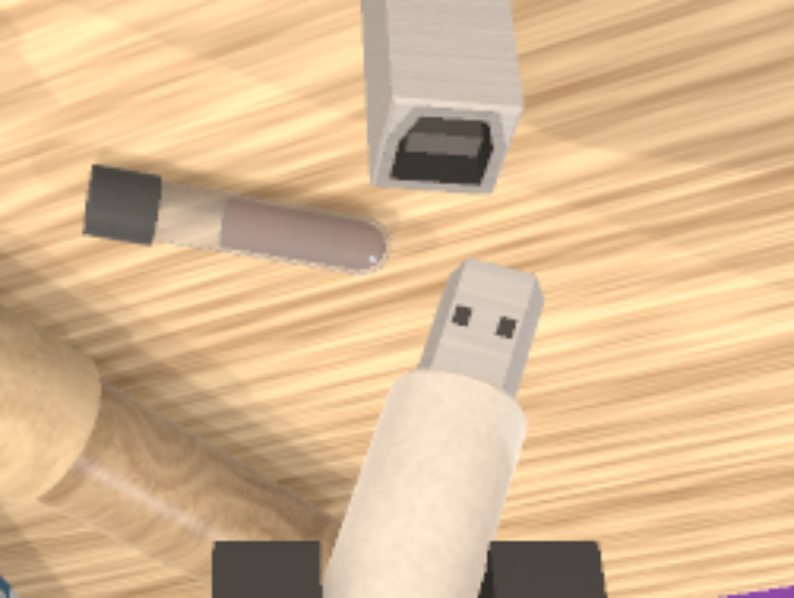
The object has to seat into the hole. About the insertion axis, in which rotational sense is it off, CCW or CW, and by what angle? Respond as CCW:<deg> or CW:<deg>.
CCW:6.3
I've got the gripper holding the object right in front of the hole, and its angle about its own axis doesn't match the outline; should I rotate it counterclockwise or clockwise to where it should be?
Rotate it 6.3° clockwise.
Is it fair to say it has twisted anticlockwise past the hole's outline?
Yes
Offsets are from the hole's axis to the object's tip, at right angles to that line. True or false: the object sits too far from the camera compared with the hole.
True
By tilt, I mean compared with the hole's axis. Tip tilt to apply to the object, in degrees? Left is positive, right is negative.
+19.2°
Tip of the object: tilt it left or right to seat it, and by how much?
Left by 19.2°
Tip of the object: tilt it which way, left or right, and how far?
19.2° to the left
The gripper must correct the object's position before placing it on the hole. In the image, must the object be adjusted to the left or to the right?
To the left
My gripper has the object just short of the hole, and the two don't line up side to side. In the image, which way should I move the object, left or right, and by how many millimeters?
Left, 3 mm
